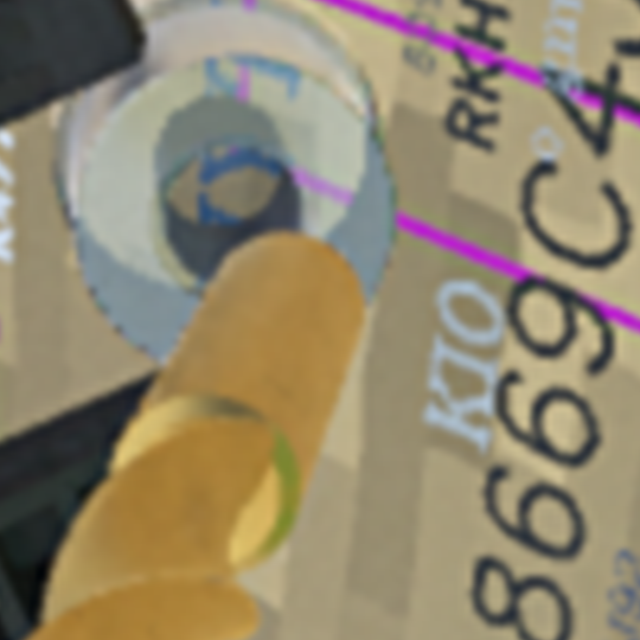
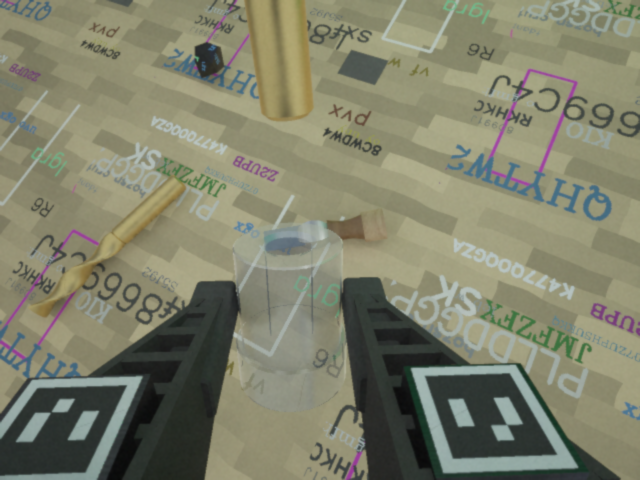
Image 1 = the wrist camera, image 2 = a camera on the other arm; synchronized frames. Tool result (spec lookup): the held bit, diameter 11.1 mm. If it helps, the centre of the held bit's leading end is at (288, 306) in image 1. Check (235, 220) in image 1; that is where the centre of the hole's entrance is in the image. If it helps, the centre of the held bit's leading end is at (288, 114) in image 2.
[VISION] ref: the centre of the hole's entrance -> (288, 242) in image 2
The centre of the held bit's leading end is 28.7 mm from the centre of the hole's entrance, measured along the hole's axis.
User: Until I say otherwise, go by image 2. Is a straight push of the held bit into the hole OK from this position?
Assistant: No. Swing the held bit's tail end 5 deg right and 9 deg away from the camera, pivoting on its leading end. Shift the held bit 1.0 mm left and 1.9 mm toward the camera. Then slide it straight in.
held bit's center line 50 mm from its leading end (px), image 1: (192, 516)
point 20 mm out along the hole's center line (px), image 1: (250, 278)
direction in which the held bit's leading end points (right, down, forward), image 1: [0.18, -0.38, 0.91]
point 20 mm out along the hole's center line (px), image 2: (285, 157)
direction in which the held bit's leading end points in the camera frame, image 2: [0.08, 0.83, 0.55]
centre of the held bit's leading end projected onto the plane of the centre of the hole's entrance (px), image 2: (292, 239)
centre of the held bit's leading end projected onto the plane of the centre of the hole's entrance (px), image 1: (262, 220)
